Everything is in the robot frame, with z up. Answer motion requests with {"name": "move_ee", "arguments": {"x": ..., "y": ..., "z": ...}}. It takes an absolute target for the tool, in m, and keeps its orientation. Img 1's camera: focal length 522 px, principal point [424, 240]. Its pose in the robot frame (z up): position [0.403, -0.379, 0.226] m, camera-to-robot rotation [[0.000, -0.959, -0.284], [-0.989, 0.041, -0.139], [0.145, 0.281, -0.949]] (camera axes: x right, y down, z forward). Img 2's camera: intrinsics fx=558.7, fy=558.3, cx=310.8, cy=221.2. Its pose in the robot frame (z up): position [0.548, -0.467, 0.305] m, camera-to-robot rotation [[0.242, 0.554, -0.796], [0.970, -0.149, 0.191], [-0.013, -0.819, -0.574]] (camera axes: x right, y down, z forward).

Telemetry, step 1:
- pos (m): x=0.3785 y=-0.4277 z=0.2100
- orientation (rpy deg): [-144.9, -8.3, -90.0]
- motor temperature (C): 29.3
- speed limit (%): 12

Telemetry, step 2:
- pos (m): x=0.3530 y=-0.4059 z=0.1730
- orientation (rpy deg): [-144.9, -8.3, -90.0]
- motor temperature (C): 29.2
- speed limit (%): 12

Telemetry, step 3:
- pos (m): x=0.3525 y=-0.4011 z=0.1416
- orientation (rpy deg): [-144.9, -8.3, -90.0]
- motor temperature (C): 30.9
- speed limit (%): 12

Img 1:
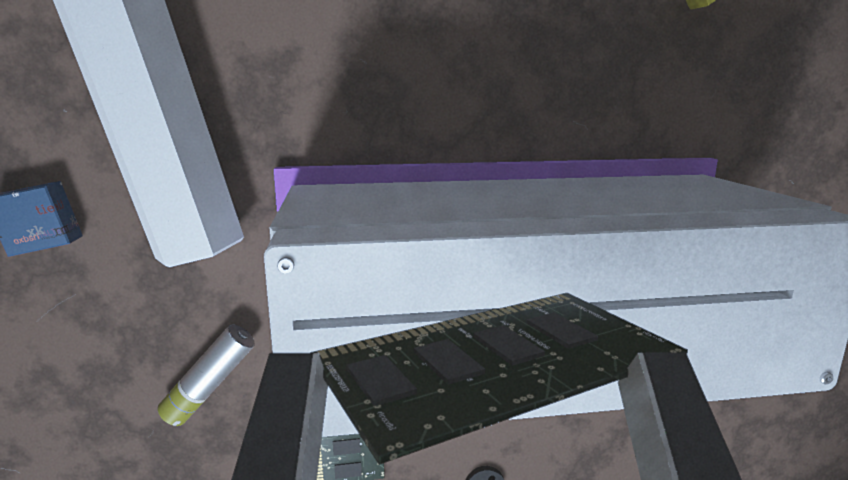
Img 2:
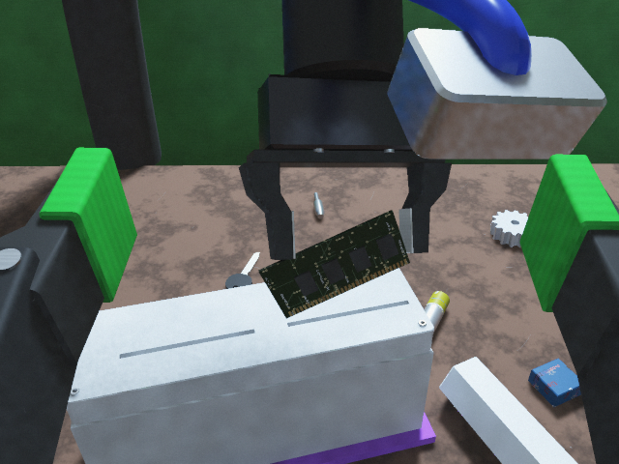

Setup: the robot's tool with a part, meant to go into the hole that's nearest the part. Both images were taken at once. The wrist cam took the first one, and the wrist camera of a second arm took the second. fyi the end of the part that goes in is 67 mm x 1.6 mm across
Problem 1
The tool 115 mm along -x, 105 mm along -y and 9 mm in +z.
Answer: {"name": "move_ee", "arguments": {"x": 0.2375, "y": -0.5061, "z": 0.1506}}
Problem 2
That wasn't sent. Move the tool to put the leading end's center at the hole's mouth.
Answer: {"name": "move_ee", "arguments": {"x": 0.3407, "y": -0.3959, "z": 0.1134}}
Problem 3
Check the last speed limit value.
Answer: 12%
